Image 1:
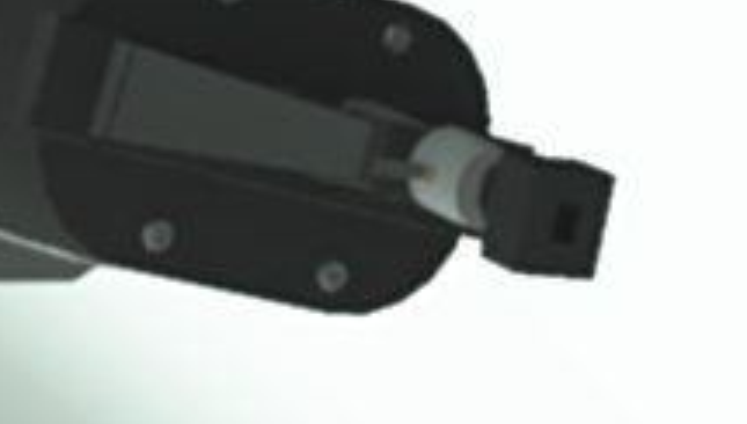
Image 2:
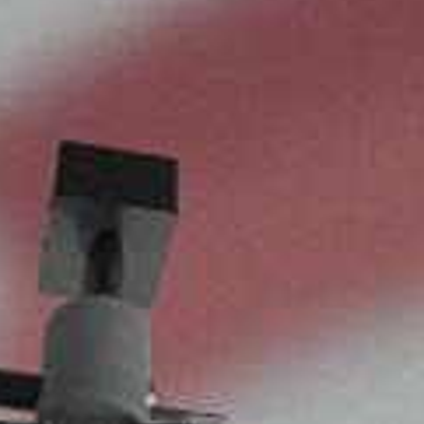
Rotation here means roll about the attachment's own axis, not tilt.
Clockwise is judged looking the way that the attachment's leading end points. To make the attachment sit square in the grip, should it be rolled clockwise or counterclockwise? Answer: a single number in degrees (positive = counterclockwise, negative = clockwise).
8
